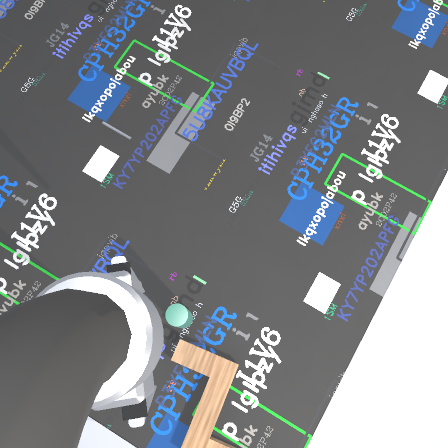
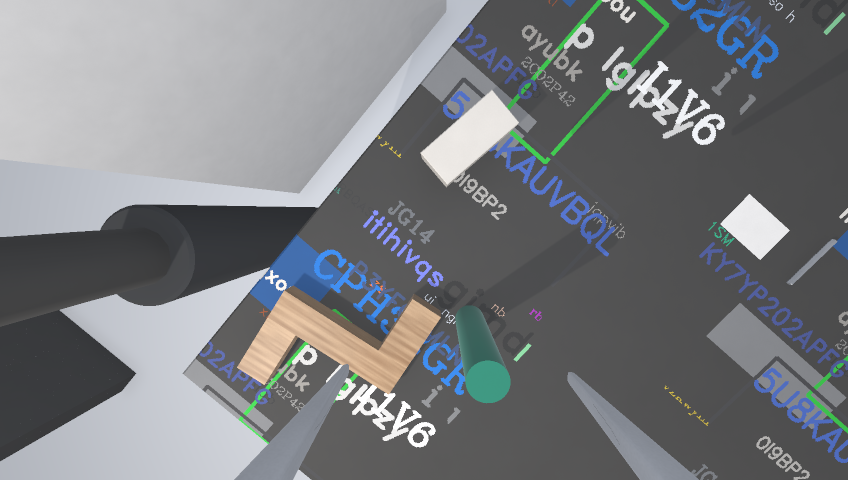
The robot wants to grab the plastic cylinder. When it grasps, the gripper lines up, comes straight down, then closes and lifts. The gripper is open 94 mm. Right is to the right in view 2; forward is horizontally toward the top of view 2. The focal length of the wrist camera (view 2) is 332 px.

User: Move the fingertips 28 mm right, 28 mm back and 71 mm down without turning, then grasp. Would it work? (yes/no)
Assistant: yes

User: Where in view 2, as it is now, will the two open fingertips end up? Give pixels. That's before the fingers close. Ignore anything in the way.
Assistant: (420, 359) and (566, 364)

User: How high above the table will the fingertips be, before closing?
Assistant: 86 mm

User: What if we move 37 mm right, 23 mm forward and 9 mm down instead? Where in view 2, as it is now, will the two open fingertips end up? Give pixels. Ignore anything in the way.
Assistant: (434, 311) and (646, 317)

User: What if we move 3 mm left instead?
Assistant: (343, 368) and (561, 376)

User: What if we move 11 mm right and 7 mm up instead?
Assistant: (369, 376) and (600, 384)

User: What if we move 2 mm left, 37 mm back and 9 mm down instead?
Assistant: (351, 434) and (552, 442)
